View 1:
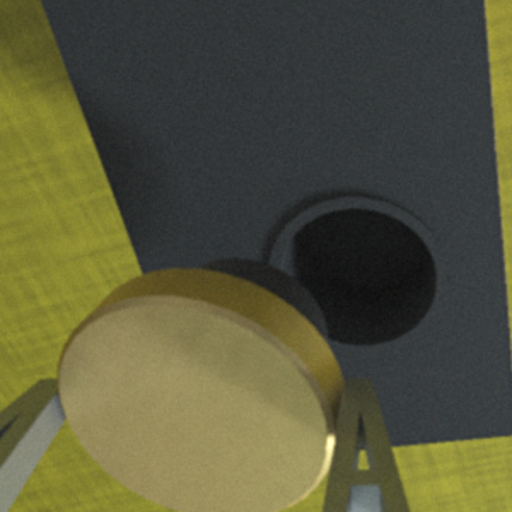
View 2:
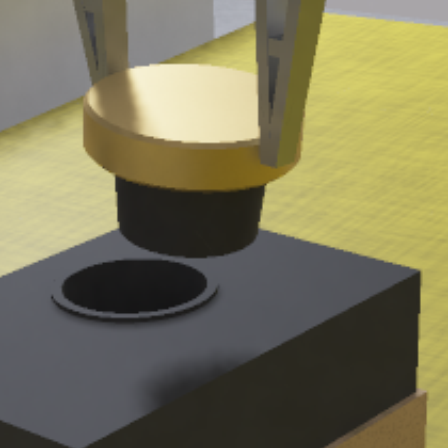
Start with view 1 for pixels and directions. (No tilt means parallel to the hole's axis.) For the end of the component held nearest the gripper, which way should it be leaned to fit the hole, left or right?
right
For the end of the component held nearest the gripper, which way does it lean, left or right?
left
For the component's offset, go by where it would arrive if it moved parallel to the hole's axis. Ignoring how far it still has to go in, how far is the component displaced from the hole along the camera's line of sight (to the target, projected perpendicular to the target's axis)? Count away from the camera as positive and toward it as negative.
+6.2 mm
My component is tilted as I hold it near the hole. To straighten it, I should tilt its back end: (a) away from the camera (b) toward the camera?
b
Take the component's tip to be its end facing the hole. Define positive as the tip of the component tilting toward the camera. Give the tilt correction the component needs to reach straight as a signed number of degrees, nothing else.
-2
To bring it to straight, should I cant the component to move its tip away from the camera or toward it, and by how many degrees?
Tip away from the camera, 2°
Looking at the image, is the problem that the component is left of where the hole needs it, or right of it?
It's left of it.
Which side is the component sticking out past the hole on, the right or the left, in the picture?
left
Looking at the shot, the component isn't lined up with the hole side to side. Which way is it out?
Left
